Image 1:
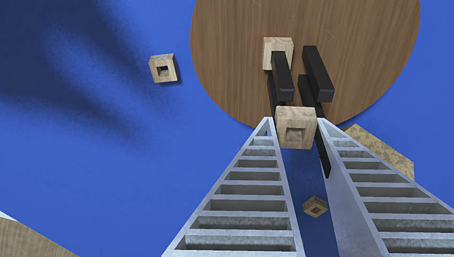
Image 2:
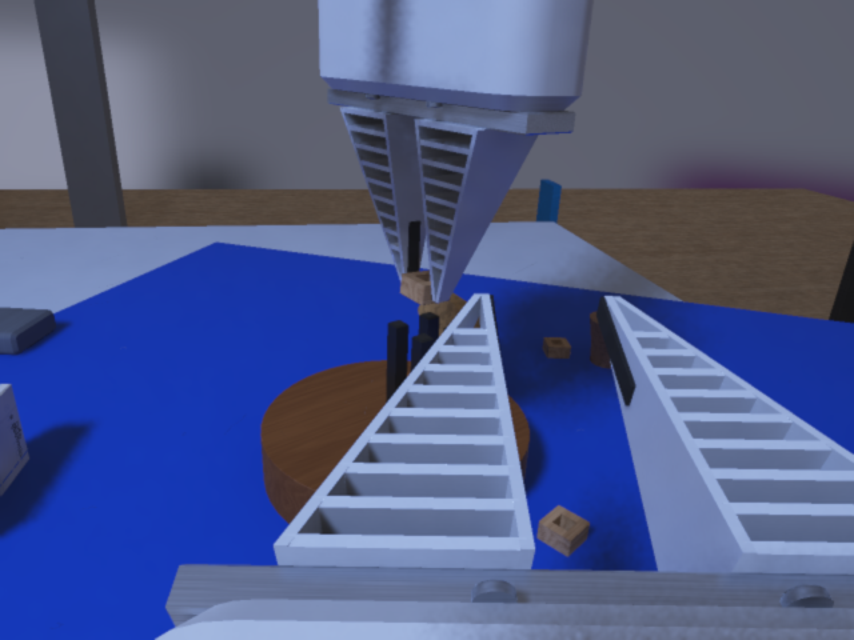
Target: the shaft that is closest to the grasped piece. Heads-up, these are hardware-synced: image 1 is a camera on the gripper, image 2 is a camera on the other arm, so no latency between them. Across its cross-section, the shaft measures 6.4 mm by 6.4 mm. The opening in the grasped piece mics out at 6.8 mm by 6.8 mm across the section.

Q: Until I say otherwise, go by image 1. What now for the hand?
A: Swing the grasped piece's tail end 3° right and 3° toward the camera, pivoting on its leading end. Move the grasped piece 0.5 mm toward the camera. Then guide it straight on.
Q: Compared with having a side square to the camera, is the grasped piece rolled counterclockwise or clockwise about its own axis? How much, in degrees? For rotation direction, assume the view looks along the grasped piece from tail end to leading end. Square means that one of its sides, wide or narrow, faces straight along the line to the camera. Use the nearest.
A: clockwise, 14°
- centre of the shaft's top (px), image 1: (286, 96)
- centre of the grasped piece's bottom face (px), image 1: (292, 120)
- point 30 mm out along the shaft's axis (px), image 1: (297, 142)
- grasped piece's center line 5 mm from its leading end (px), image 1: (294, 129)
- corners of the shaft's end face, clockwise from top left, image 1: (281, 91), (293, 91), (291, 101), (280, 101)
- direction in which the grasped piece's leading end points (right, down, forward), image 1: [0.05, -0.67, 0.74]
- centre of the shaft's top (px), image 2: (423, 336)
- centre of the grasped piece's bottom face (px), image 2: (424, 297)
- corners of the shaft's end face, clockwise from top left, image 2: (414, 335), (424, 333), (431, 337), (421, 340)
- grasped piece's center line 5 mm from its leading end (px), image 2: (426, 284)
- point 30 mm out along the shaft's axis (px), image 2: (426, 264)
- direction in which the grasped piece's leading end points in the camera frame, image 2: [-0.12, 0.92, 0.38]
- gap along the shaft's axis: 16.6 mm
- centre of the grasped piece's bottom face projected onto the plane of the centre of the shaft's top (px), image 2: (423, 336)
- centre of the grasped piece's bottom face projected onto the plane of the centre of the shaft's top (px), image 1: (287, 97)
